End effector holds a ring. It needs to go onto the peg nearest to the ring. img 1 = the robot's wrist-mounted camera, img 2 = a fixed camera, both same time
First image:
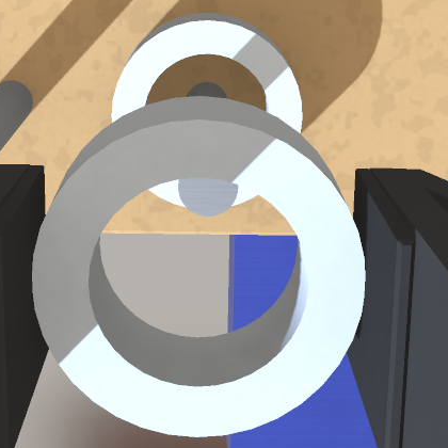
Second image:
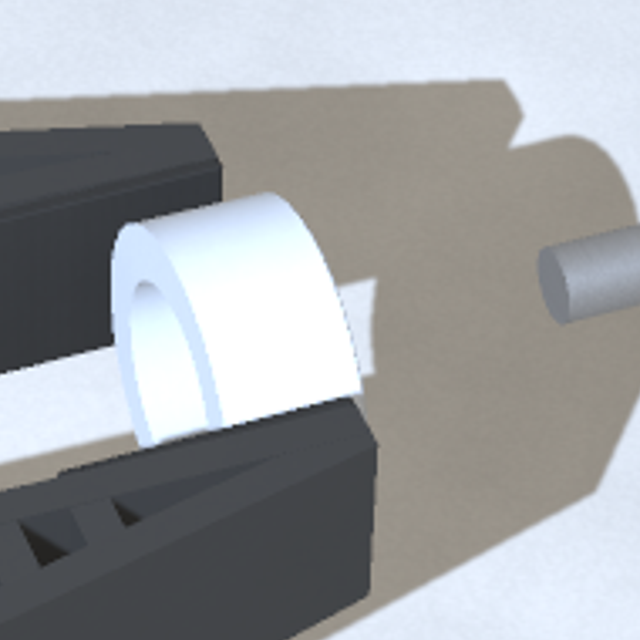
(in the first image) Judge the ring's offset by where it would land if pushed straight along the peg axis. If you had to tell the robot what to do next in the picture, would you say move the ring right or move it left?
I'd say move it right.

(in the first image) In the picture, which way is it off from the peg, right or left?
left

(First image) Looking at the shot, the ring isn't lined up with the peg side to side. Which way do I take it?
Right
